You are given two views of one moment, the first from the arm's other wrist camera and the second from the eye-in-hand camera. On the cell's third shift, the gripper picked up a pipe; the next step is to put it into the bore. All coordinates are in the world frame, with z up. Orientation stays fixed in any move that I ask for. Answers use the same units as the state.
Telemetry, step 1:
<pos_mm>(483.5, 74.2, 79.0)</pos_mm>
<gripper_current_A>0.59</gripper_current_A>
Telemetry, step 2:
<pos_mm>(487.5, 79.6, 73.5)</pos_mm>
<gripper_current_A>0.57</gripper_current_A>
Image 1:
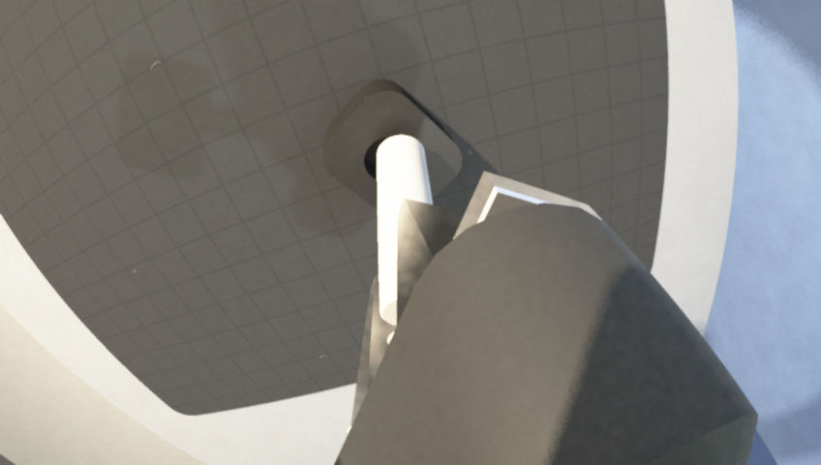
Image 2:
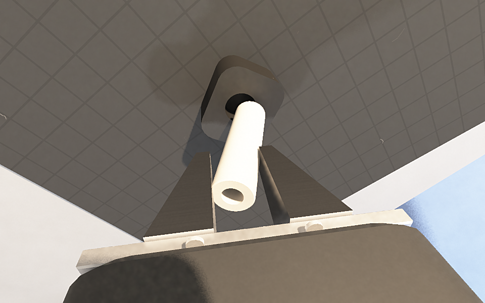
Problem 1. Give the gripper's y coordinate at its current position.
79.6
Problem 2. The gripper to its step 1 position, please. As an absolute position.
(483.5, 74.2, 79.0)
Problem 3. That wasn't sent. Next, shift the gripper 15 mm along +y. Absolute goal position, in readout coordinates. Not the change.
(487.5, 94.6, 73.5)
